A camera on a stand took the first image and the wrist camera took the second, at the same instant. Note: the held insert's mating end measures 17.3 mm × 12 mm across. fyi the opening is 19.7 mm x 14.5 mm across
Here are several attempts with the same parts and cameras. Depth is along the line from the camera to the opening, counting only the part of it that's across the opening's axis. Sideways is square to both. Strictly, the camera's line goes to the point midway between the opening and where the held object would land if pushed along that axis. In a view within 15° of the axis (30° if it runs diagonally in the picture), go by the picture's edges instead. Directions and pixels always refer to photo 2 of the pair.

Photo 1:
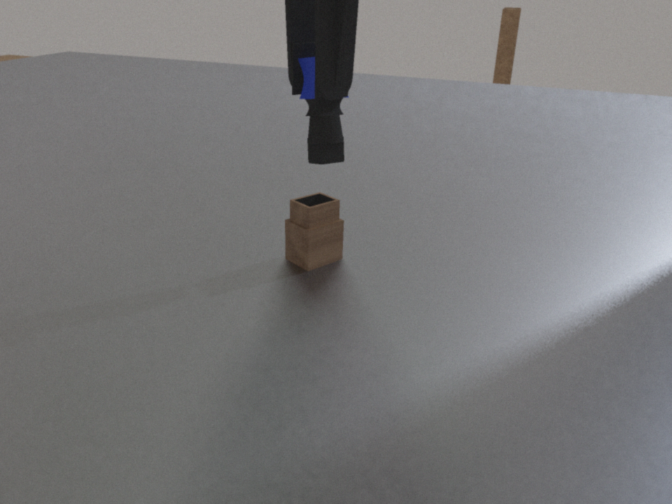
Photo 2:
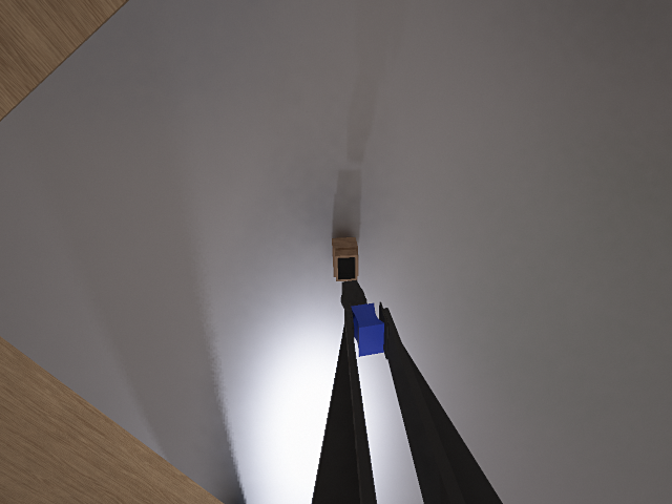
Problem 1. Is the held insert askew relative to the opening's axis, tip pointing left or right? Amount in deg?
Left, 9°

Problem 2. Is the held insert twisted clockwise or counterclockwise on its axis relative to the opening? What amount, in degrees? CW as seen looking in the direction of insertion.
0°

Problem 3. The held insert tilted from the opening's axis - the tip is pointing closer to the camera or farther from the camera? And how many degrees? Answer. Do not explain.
Closer, 5°
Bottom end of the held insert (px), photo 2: [349, 290]

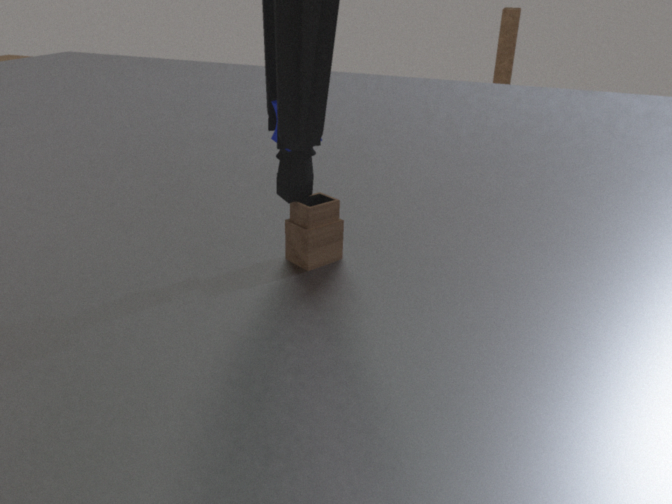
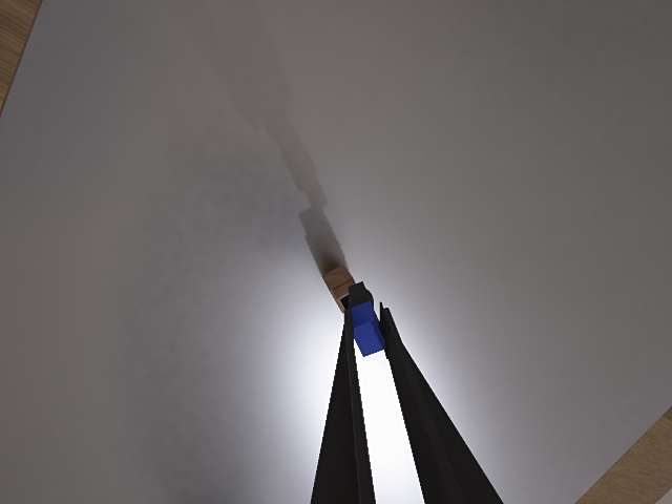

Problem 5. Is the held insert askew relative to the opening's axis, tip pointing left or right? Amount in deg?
Right, 12°

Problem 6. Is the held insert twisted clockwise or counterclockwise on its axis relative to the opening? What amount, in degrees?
Clockwise, 2°

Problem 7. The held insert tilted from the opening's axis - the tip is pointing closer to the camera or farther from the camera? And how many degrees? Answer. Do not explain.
Farther, 9°
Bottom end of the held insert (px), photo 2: [359, 292]

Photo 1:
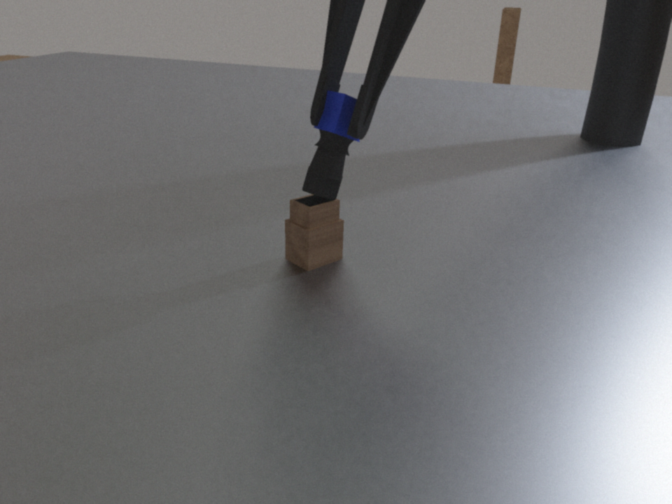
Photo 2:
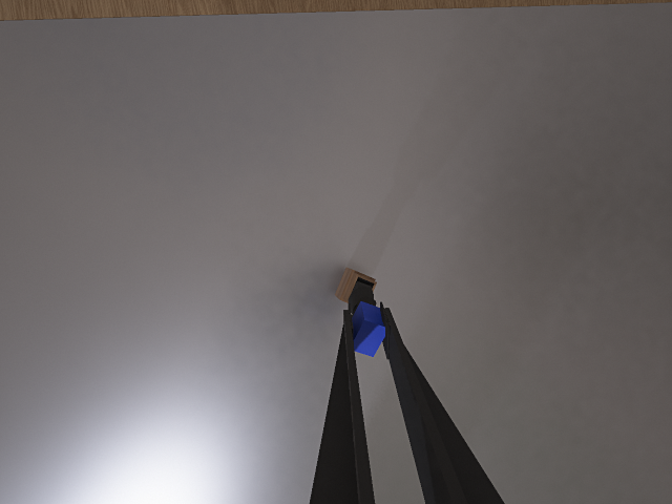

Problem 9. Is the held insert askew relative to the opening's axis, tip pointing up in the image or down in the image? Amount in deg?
Up, 21°

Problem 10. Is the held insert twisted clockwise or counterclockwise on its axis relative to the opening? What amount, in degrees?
Counterclockwise, 2°
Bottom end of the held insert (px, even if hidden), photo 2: [359, 292]

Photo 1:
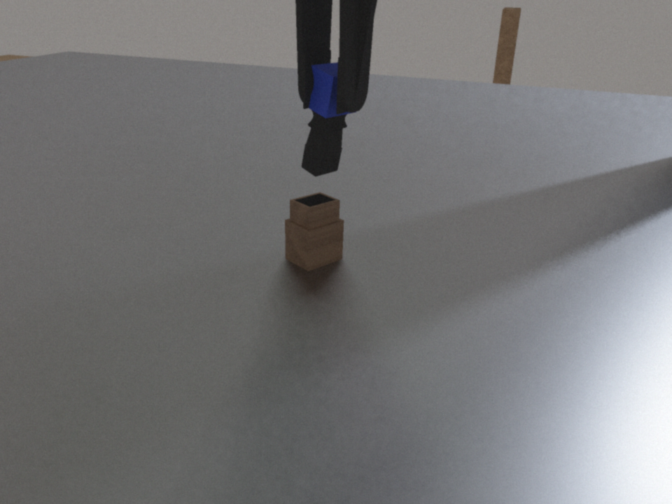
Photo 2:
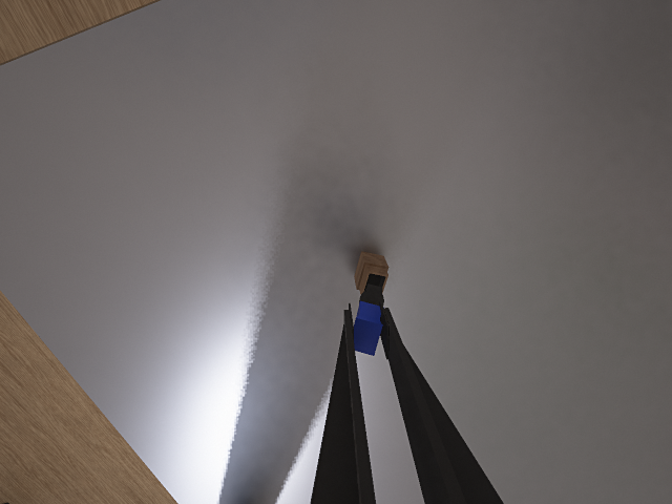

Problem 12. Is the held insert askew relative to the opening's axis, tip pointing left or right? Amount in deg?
Right, 11°

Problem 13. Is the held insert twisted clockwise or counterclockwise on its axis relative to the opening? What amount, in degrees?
Counterclockwise, 3°

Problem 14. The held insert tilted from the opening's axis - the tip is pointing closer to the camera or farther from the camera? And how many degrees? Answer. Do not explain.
Farther, 7°
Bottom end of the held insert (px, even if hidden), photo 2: [372, 294]

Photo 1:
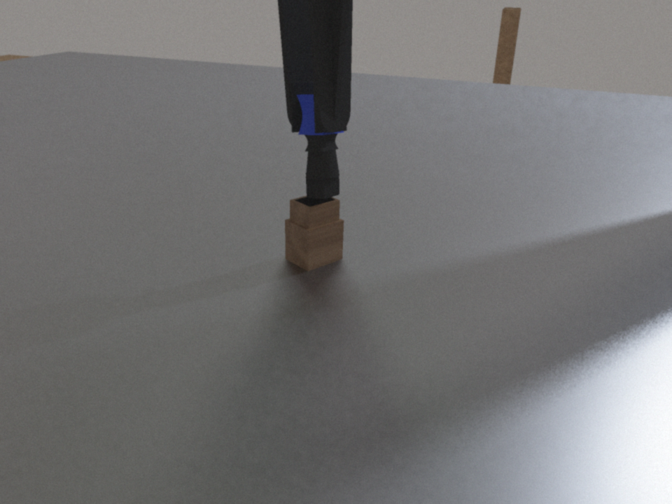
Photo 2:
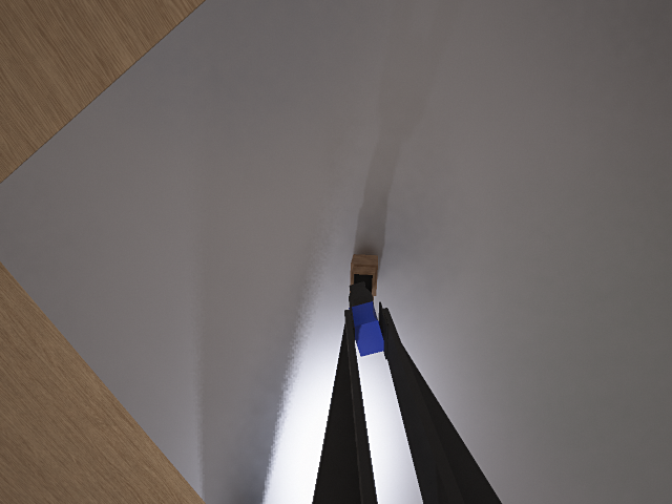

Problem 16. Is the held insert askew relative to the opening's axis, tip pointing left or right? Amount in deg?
Left, 10°

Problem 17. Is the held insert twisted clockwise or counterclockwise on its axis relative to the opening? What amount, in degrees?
Counterclockwise, 17°

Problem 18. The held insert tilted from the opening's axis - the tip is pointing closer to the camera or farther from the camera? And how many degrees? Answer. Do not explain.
Closer, 3°
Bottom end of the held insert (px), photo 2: [359, 292]
